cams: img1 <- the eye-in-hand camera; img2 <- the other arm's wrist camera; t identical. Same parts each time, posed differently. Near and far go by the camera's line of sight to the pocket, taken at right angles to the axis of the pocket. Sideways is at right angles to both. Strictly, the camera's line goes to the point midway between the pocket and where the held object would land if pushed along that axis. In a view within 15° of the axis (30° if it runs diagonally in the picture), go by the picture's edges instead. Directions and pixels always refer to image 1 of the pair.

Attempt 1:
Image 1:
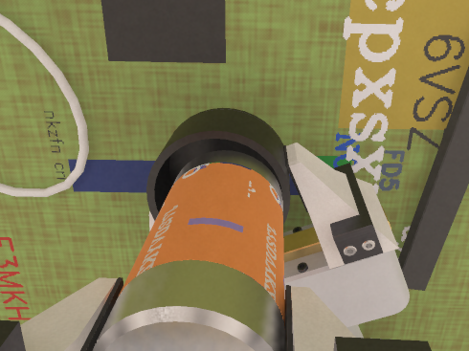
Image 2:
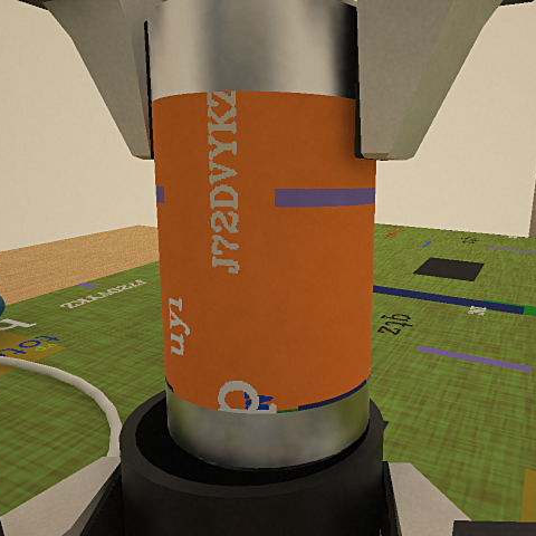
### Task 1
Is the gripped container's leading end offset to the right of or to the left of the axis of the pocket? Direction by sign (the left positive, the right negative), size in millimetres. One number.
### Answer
-3.7
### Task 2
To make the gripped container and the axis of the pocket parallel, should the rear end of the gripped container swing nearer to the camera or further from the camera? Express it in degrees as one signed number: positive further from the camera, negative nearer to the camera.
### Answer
0
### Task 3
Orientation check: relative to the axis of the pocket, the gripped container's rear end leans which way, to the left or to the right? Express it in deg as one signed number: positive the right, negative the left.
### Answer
0

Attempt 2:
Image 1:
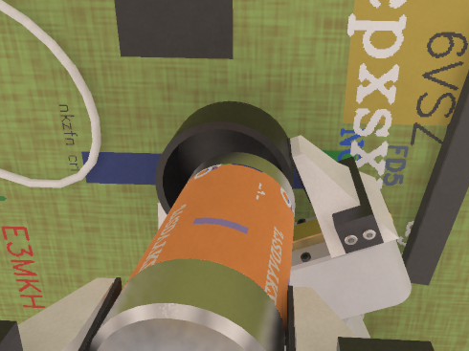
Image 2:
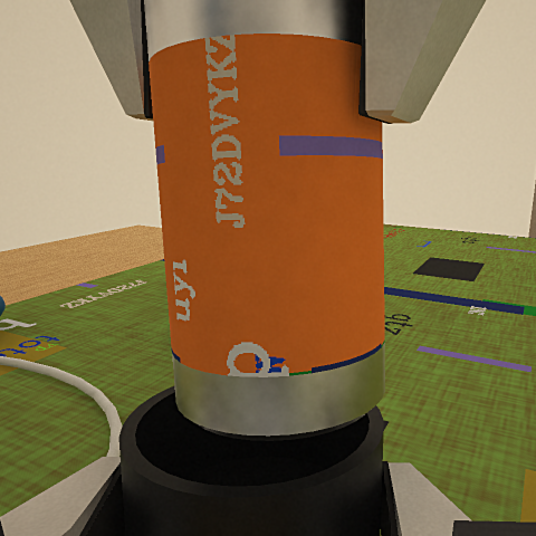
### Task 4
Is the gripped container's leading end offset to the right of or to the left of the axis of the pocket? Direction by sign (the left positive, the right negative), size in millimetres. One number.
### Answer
-8.0
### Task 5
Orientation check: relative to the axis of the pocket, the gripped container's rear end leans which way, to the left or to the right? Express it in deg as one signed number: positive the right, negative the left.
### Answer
-3

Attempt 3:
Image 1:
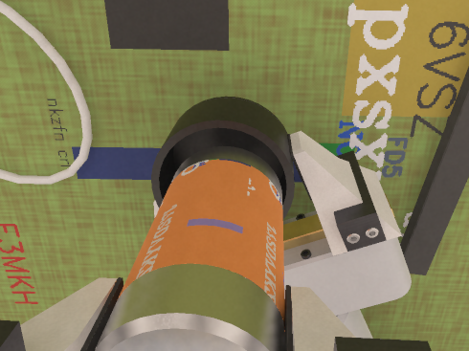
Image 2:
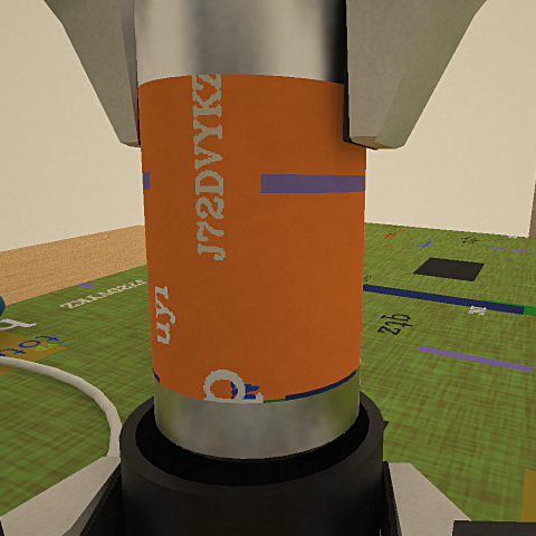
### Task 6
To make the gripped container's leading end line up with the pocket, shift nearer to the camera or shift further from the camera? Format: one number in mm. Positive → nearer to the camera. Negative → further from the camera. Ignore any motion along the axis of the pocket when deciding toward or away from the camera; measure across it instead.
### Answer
1.2
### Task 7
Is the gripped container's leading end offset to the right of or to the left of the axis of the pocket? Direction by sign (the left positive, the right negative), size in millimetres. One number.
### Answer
-2.4
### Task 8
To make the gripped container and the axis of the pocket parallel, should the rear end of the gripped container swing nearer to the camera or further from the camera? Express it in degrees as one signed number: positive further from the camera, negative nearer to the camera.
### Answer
0
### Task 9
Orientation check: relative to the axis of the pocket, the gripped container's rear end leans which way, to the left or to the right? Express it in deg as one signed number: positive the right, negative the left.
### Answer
0

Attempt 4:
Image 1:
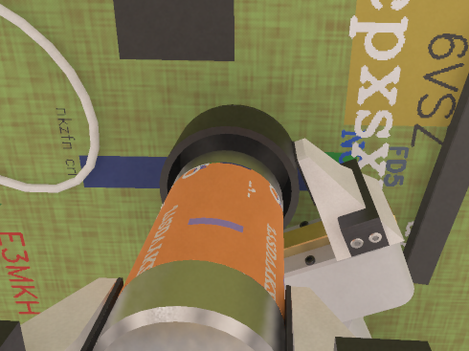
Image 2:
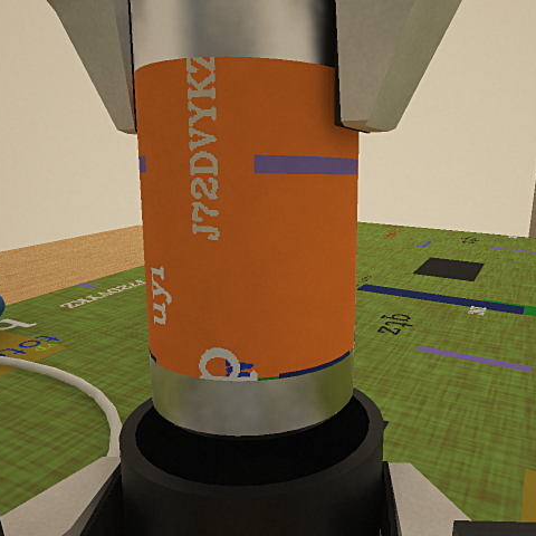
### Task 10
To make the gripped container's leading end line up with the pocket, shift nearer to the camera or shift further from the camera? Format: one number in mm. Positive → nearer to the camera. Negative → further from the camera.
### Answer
0.0
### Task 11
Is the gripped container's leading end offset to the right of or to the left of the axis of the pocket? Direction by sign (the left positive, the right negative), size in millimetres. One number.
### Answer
0.0
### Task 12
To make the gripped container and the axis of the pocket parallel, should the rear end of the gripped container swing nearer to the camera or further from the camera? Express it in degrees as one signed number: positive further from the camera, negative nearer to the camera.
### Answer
0
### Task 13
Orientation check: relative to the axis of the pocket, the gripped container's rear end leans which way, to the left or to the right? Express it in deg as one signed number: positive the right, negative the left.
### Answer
0

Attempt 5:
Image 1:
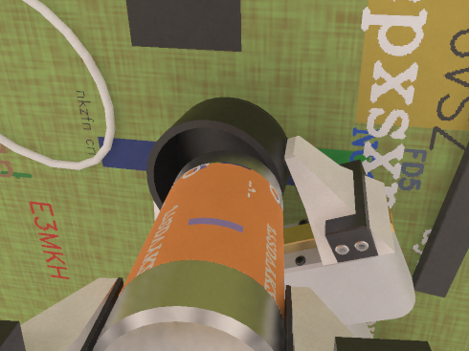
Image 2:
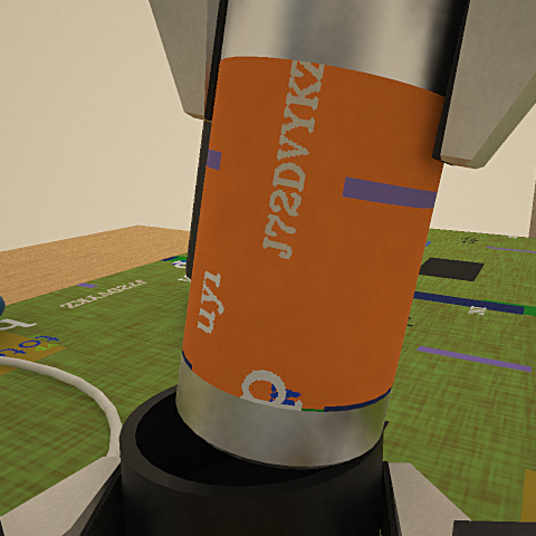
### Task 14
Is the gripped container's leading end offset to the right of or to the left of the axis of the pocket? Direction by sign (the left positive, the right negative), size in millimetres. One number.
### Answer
-8.0
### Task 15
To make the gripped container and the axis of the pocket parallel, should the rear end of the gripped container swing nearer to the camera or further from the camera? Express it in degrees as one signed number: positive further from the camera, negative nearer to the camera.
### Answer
7
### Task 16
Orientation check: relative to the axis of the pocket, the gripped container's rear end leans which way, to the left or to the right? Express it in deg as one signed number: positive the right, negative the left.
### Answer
8
